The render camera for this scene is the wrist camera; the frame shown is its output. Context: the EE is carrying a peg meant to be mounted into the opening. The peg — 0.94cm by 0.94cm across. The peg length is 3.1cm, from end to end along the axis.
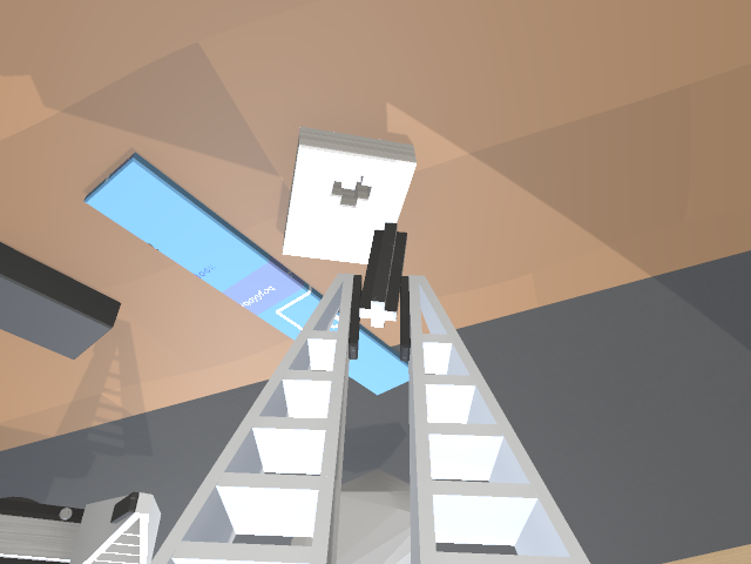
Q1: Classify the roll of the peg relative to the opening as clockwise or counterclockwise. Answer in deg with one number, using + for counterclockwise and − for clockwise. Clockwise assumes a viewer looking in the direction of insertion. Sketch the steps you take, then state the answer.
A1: Across its tip, its midline runs from [374, 234] to [407, 237]
Matched to the opening, that would run from [375, 231] to [406, 239]
So it's rolled about 13° counterclockwise
So: 13
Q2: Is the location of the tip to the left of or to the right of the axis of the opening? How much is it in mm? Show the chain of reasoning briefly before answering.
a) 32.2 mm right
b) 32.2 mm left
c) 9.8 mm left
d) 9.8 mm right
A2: Tip at [390, 235], opening at [351, 191]
Gap along the axis ≈ 4.0 mm
Pushed straight in, it lands at [389, 226]
Its miss has a component of 34.7 px right
Scale that way ≈ 3.53 px/mm
Offset = 34.7 / 3.53 = 9.8 mm
So: d
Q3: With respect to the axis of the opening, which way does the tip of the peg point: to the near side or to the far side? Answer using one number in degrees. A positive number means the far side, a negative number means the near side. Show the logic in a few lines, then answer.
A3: Tip at [390, 235]
30 mm back along its center line: [377, 312]
If it were straight, that would be at [400, 316]
The difference has a component of 4.6 px to the near side
At about 2.57 px/mm, that's 4.6 / 2.57 = 1.8 mm
Its tail end leans asin(1.8 / 30) = 3° that way, so its tip points to the far side
So: 3
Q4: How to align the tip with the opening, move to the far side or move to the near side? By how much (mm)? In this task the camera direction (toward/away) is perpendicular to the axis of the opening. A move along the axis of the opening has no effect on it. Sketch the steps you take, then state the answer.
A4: Tip at [390, 235], opening at [351, 191]
Gap along the axis ≈ 4.0 mm
Pushed straight in, it lands at [389, 226]
Its miss has a component of 38.6 px to the far side
Scale that way ≈ 2.75 px/mm
Offset = 38.6 / 2.75 = 14.0 mm
So: near side, 14.0 mm
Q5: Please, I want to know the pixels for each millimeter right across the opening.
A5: 3.6
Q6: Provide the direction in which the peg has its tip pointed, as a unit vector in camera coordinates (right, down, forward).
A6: [0.14, -0.68, 0.72]
